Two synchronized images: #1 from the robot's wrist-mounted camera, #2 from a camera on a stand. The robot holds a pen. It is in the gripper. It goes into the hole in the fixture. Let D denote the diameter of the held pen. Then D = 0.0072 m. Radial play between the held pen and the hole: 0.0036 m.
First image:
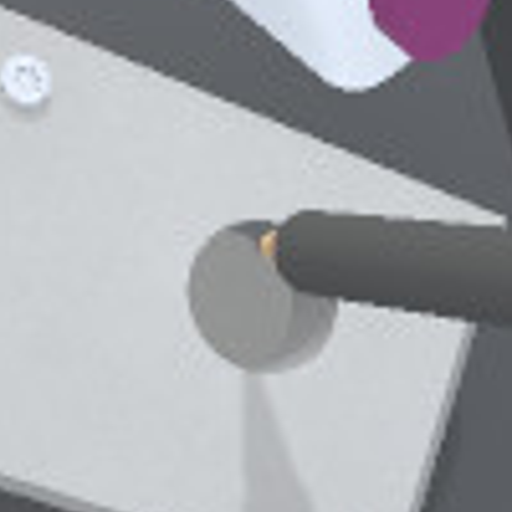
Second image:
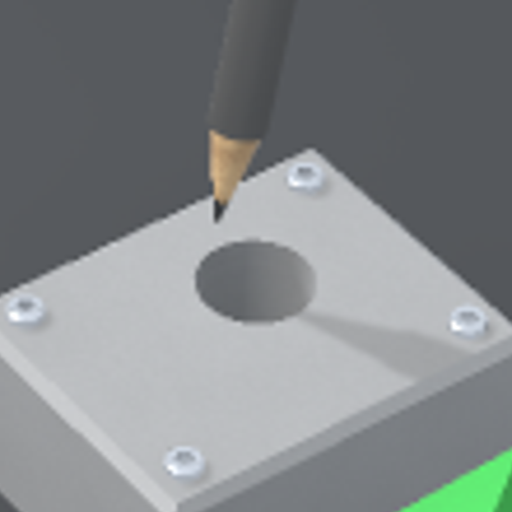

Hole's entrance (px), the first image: (263, 297)
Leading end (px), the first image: (257, 245)
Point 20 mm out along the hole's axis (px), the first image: (307, 294)
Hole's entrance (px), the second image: (255, 281)
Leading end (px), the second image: (217, 220)
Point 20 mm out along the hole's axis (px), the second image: (262, 151)
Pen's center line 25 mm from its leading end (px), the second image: (255, 45)
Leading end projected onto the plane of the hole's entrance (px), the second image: (214, 275)
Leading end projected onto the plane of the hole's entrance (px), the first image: (240, 248)
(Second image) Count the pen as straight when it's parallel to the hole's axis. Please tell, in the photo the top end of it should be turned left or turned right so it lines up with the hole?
left
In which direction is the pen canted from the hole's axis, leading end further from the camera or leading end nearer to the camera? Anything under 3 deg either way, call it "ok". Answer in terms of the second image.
Nearer
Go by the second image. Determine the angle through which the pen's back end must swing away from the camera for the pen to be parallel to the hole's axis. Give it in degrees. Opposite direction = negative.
-5
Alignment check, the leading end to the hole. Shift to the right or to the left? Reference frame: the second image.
Right
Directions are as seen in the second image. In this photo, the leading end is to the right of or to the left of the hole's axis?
Left
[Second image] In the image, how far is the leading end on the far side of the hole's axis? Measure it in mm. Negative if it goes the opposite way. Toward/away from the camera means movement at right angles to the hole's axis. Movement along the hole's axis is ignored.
0.7
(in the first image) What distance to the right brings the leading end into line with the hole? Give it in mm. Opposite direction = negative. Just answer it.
1.9
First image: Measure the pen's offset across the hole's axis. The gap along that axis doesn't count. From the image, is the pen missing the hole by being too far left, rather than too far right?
Yes
